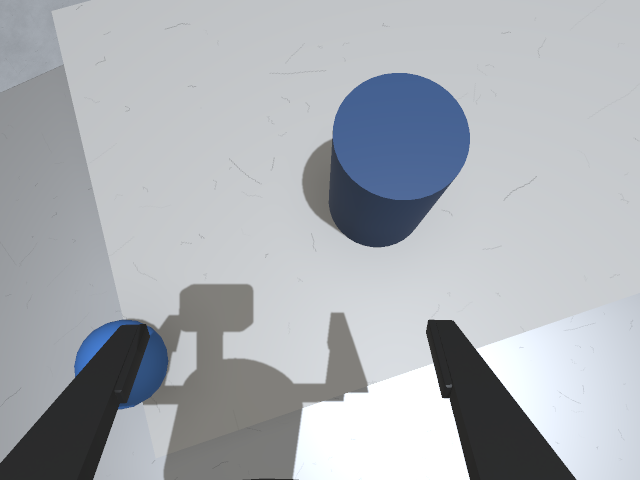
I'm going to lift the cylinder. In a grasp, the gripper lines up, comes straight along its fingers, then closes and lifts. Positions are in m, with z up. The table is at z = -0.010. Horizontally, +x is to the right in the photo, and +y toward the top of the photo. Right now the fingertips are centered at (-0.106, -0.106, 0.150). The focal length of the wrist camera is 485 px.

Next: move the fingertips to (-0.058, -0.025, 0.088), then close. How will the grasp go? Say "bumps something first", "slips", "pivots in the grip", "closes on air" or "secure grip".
secure grip
